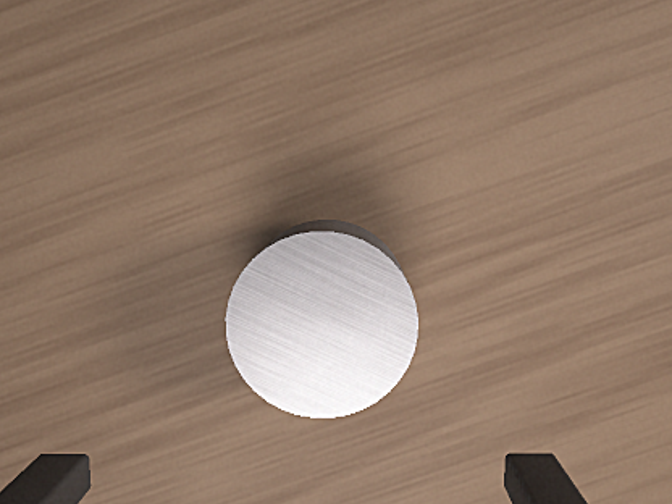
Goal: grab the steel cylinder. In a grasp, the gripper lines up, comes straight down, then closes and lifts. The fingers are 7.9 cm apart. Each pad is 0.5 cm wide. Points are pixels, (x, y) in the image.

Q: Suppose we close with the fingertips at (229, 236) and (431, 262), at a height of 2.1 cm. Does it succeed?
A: No.
